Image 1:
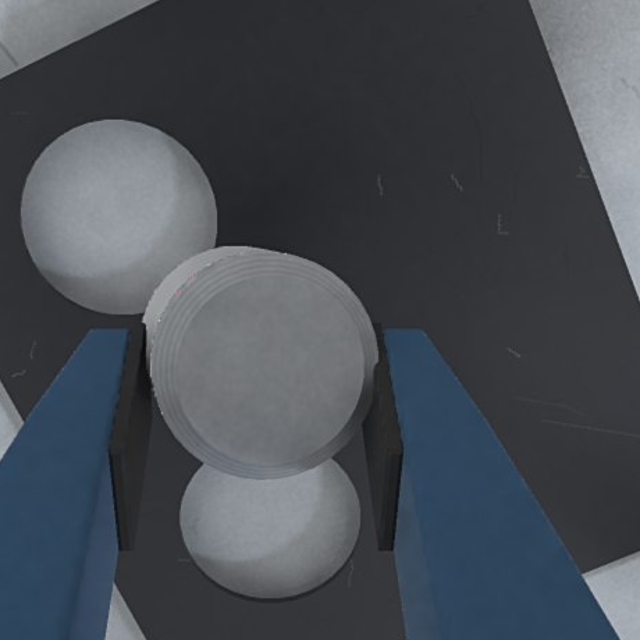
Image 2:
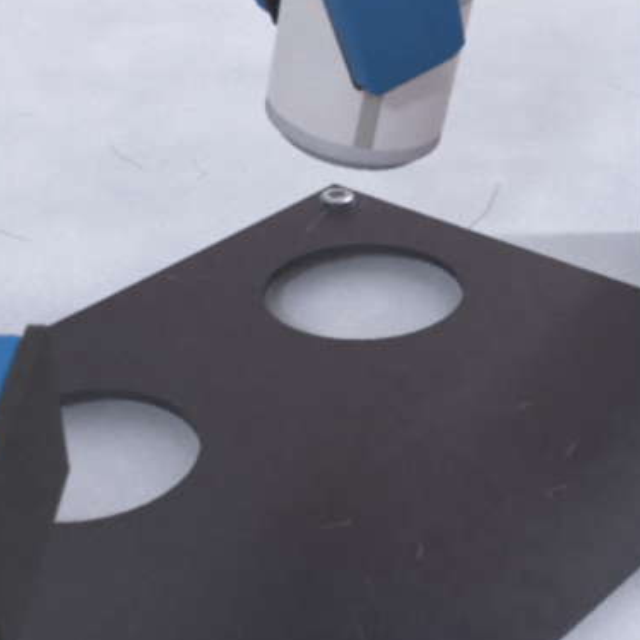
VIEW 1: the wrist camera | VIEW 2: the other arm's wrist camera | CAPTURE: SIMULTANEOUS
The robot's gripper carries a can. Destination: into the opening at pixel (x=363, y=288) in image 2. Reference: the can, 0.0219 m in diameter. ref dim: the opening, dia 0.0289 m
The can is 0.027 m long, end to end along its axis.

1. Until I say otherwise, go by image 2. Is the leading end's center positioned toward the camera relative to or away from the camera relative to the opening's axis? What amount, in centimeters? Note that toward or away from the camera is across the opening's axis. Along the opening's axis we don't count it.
Toward, 1.9 cm
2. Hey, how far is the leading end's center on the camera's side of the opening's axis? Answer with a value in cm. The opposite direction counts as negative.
1.9
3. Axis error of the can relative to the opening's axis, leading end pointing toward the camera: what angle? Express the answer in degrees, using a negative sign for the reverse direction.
-5
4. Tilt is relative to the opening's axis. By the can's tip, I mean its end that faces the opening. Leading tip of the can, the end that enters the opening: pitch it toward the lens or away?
Toward the lens
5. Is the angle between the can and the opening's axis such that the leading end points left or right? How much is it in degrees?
Left, 12°
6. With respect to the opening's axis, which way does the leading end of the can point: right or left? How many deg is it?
Left, 12°
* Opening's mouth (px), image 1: [118, 221]
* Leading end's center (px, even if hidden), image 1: [232, 338]
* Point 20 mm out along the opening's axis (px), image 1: [97, 246]
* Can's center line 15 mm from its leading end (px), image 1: [251, 354]
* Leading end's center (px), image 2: [350, 133]
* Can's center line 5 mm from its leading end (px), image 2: [357, 97]
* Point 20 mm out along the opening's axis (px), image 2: [359, 160]
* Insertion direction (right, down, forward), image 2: [0.01, 0.85, 0.52]
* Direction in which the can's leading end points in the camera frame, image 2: [-0.20, 0.79, 0.57]
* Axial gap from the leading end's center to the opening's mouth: 3.2 cm
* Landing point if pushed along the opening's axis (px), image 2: [358, 357]
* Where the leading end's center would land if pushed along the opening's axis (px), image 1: [237, 279]
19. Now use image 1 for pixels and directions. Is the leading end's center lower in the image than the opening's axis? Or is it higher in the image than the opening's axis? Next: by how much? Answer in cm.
Lower, 0.9 cm
